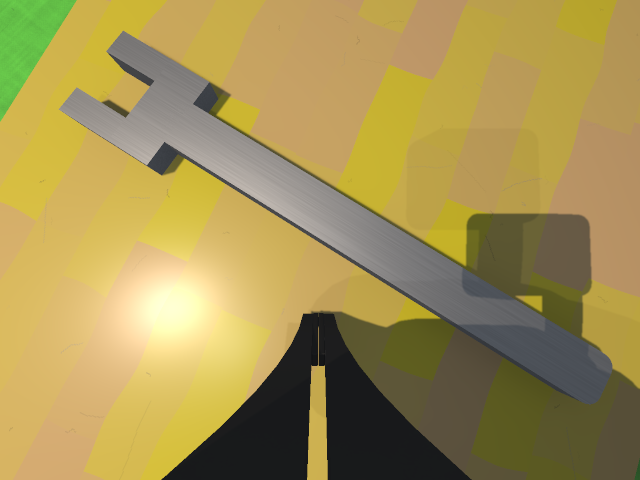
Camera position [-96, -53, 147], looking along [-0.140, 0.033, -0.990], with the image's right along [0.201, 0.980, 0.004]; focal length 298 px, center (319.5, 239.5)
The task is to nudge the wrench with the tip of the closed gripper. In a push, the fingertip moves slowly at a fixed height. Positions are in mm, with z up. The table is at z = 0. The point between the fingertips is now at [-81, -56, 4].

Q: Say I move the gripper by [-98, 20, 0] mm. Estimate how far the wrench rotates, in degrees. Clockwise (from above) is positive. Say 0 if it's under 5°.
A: -21
